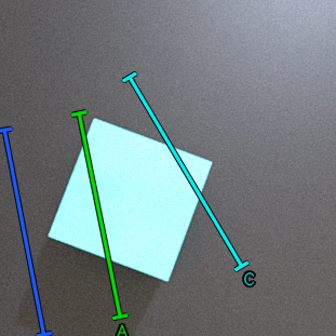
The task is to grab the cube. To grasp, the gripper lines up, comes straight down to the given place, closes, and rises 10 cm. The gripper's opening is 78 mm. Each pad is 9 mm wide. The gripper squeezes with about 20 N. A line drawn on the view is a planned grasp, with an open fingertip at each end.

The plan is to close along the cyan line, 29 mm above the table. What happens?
It slips out as the fingers close.
